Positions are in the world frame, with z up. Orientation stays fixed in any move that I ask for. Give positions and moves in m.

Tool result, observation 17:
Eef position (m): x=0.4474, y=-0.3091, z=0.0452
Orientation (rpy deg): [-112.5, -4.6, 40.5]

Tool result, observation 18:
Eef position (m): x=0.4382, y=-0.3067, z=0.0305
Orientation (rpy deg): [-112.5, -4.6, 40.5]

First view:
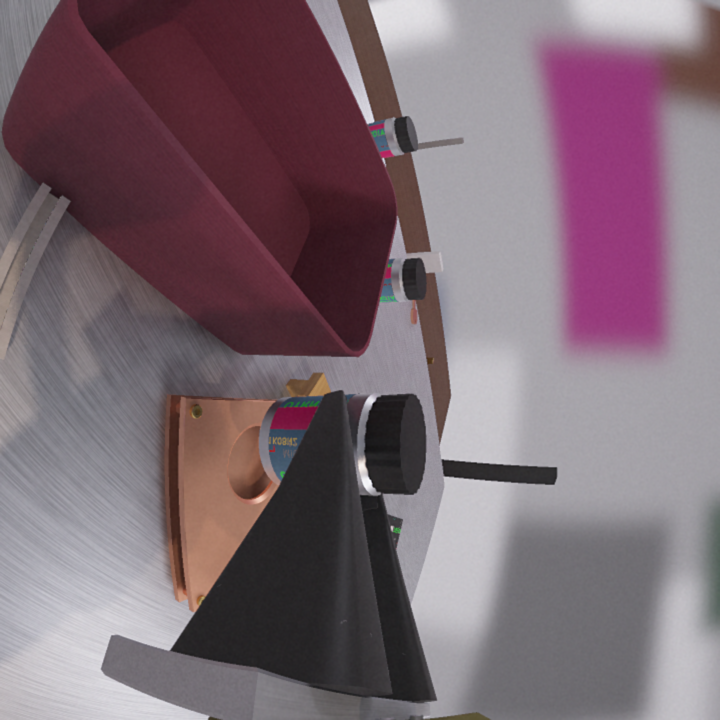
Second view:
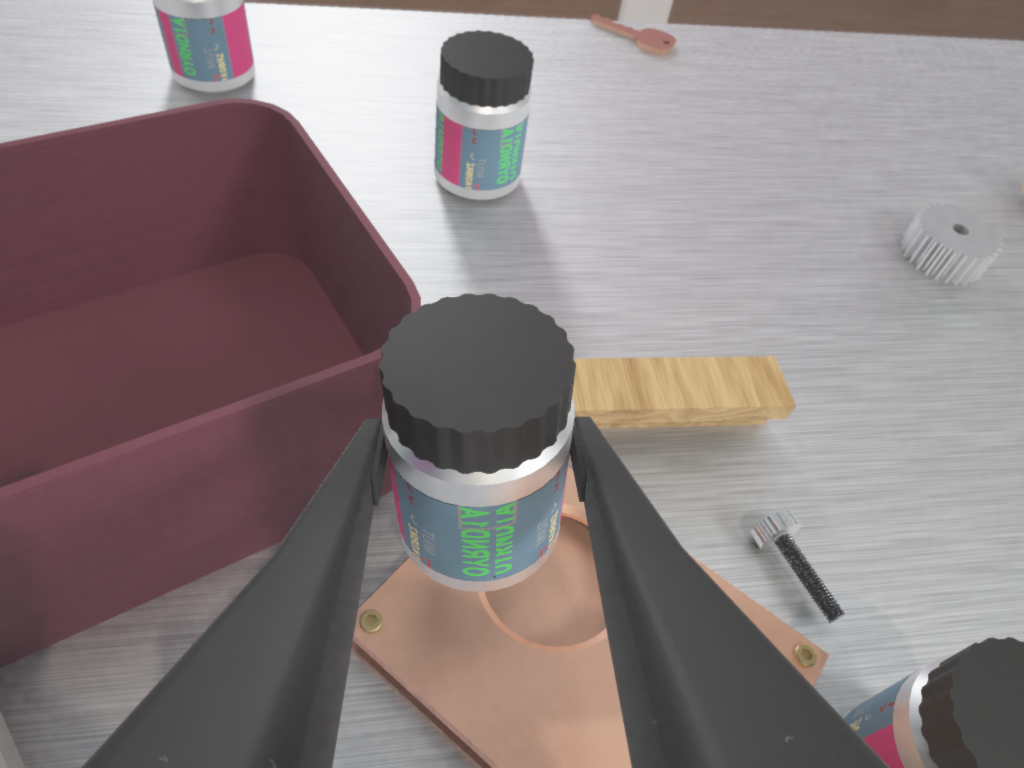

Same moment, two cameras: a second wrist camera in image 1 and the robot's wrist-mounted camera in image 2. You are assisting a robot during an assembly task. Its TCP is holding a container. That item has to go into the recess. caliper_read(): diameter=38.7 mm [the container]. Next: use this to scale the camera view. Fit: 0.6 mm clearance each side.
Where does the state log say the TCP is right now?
x=0.4382, y=-0.3067, z=0.0305

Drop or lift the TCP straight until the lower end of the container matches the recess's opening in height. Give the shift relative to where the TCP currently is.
x=0.0000, y=0.0000, z=-0.0276

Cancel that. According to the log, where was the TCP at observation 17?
x=0.4474, y=-0.3091, z=0.0452

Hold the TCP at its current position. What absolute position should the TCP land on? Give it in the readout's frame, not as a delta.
x=0.4382, y=-0.3067, z=0.0305
